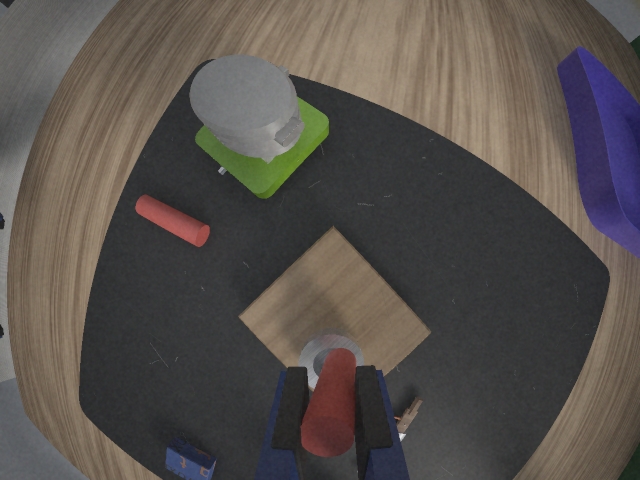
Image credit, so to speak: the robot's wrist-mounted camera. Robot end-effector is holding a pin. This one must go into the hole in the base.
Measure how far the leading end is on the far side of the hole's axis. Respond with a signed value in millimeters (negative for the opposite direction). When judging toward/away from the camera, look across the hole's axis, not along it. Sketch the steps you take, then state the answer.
Leading end at [340, 362], hole at [331, 365]
Gap along the axis ≈ 6.9 mm
Pushed straight in, it lands at [340, 356]
Its miss has a component of 8.3 px toward the camera
Scale that way ≈ 2.1 px/mm
Offset = 8.3 / 2.1 = 4.0 mm
Final answer: -4.0
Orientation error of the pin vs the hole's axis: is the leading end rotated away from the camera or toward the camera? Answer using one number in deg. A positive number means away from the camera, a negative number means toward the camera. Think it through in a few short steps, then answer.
If it were straight, the pin would be seen about 22° from end-on
It's seen about 22° from end-on
Its tail end leans 22 - 22 = 0°
Final answer: 0
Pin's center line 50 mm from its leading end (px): [325, 437]
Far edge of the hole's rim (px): [332, 381]
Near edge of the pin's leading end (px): [340, 347]
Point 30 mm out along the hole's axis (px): [331, 399]
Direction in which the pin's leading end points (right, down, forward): [0.13, 0.06, 0.99]
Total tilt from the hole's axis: 6°
